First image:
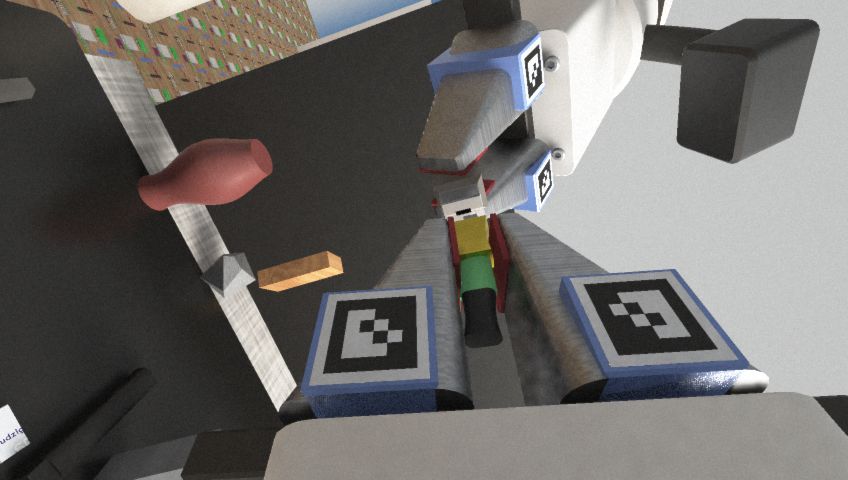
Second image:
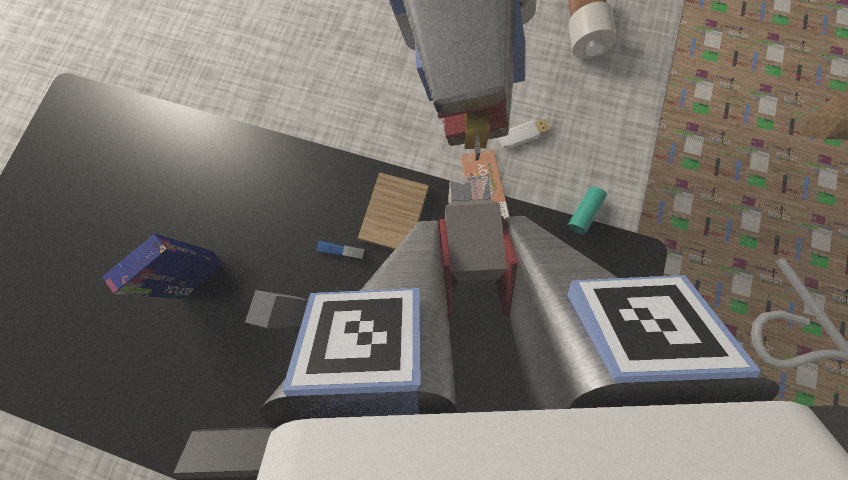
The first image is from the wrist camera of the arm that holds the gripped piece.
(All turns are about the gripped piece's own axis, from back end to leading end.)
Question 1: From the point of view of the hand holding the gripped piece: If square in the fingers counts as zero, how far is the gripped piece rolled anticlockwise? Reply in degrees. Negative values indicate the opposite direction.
12.4
